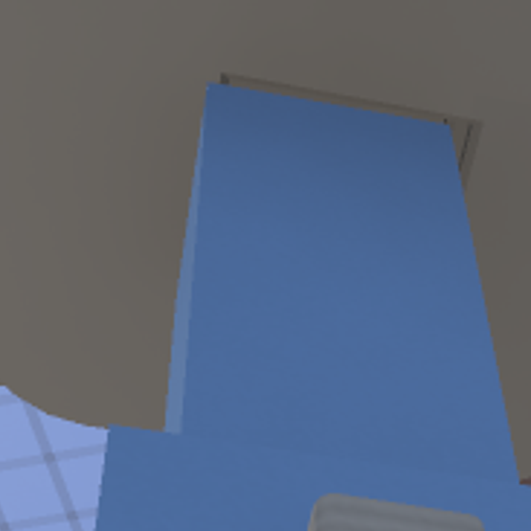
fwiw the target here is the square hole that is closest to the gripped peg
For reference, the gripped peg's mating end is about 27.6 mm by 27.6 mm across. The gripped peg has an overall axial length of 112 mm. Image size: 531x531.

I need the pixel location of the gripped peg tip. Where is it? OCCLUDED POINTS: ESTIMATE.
(307, 212)

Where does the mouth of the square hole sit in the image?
(328, 219)

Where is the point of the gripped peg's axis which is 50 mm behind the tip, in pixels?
(315, 454)

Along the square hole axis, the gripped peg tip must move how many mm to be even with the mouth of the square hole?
0.5 mm

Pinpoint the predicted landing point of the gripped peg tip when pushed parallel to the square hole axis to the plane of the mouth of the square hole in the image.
(307, 210)

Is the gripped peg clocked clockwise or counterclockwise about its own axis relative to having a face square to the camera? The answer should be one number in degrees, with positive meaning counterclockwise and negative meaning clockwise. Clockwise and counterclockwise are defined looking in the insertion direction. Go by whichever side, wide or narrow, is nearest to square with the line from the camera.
-12

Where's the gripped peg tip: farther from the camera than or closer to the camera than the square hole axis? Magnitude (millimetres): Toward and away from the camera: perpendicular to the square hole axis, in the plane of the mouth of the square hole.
Closer, 1.1 mm

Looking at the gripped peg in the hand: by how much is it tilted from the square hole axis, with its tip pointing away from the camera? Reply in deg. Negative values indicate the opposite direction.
0

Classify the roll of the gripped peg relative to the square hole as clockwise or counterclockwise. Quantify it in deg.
0°

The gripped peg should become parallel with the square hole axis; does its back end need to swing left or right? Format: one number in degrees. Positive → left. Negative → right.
+1

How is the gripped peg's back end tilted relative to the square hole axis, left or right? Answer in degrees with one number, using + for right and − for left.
+1

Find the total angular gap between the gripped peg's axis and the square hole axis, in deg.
1°
